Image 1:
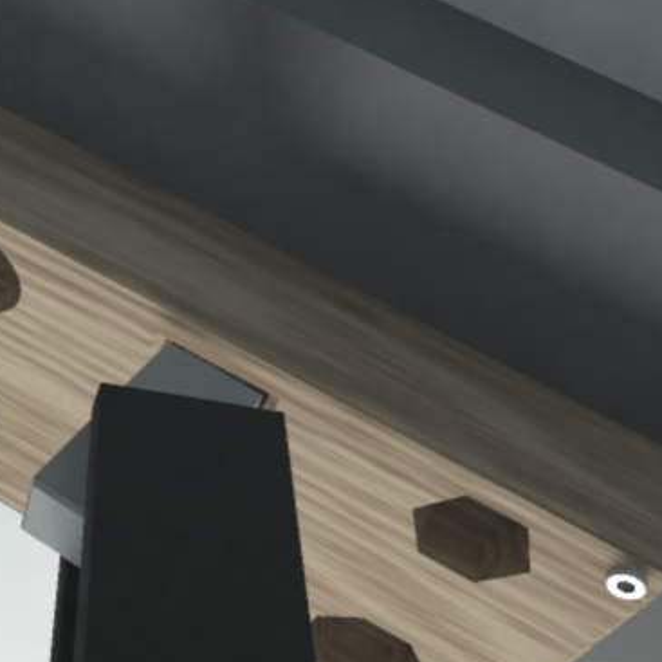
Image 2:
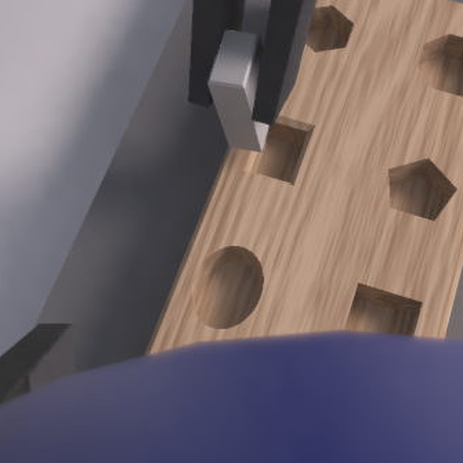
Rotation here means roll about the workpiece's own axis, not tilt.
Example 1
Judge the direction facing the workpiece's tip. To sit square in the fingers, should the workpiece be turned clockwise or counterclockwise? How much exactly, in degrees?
counterclockwise, 4 degrees

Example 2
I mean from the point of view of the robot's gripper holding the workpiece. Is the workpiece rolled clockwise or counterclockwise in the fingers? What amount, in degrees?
counterclockwise, 4 degrees

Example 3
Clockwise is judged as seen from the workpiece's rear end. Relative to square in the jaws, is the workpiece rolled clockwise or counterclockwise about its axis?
counterclockwise

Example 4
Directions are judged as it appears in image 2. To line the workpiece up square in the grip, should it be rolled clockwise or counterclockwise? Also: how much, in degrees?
clockwise, 4 degrees
